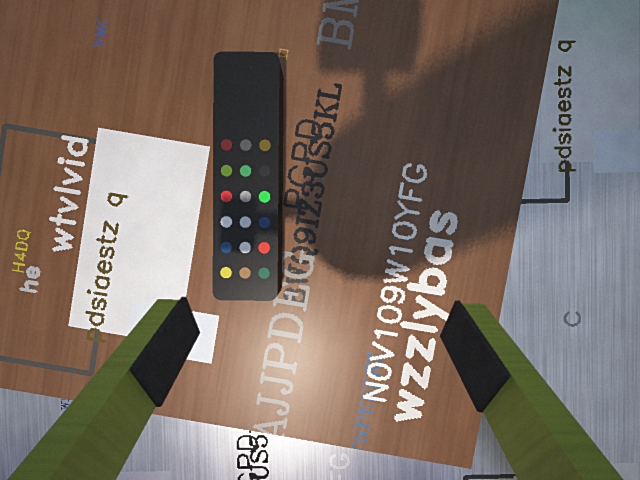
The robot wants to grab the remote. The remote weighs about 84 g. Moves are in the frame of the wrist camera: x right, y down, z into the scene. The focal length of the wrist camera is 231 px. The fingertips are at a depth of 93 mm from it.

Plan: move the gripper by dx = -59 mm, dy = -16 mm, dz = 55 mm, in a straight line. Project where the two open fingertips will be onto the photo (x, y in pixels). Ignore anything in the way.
(149, 262) and (306, 264)

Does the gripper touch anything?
No.

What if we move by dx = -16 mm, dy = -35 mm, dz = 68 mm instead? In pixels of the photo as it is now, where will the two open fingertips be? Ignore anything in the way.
(223, 233) and (368, 235)
